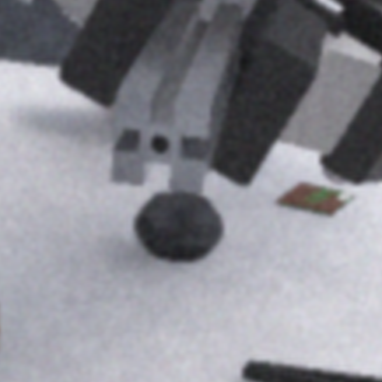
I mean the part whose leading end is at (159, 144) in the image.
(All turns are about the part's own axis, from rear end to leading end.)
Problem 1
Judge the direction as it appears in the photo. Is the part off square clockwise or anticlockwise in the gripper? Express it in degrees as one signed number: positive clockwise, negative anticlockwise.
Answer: -24
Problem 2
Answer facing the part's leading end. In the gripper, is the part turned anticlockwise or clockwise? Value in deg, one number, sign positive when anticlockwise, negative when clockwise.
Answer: +24
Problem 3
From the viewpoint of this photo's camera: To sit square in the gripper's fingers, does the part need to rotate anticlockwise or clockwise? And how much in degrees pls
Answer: clockwise, 24 degrees
